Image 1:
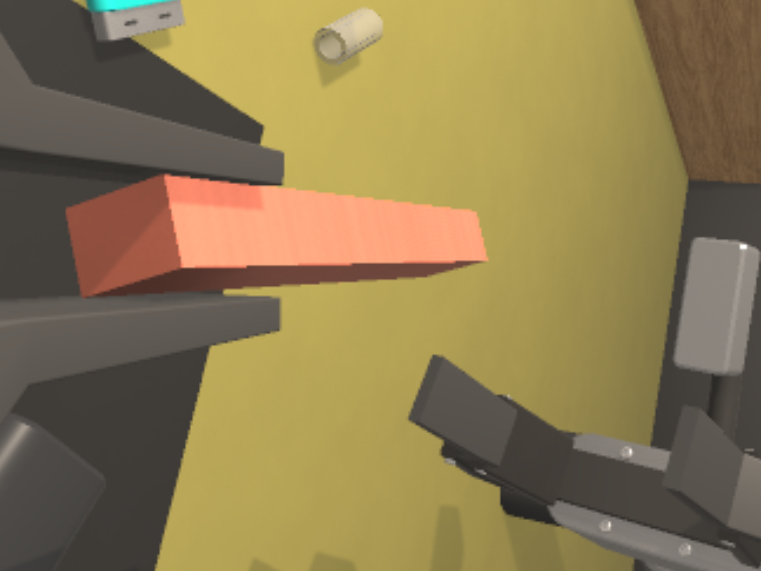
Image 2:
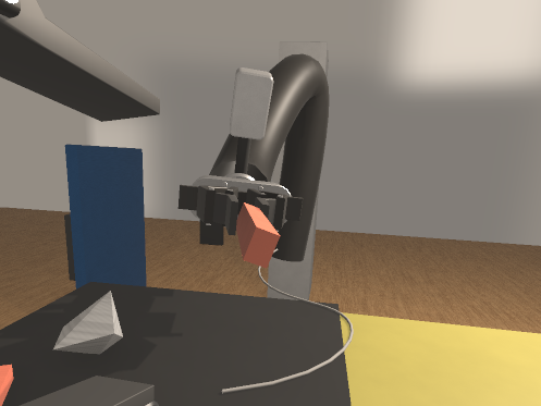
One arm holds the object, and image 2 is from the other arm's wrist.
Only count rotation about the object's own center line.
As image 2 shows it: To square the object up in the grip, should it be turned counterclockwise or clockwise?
Counterclockwise

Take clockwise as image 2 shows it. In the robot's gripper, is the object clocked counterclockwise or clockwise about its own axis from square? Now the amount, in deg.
Clockwise, 15°

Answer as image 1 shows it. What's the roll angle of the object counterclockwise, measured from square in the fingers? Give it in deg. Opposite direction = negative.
15

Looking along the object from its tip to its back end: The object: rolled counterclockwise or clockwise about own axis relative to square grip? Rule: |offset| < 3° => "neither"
Clockwise

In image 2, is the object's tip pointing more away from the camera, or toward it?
Toward
